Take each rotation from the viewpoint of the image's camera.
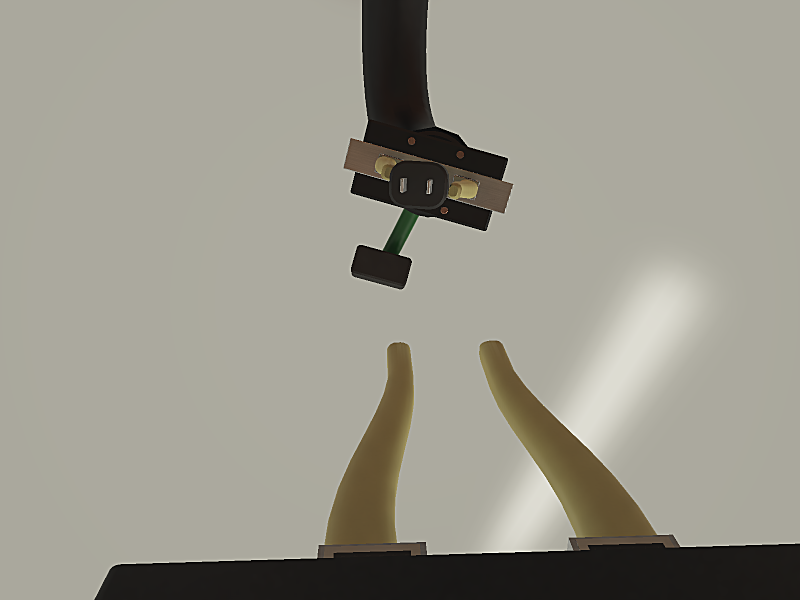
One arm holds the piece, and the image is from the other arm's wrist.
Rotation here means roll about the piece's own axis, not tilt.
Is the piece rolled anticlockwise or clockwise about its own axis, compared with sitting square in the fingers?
Anticlockwise
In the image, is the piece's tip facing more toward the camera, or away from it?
Toward
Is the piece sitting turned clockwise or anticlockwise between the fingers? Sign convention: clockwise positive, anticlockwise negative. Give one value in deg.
-12
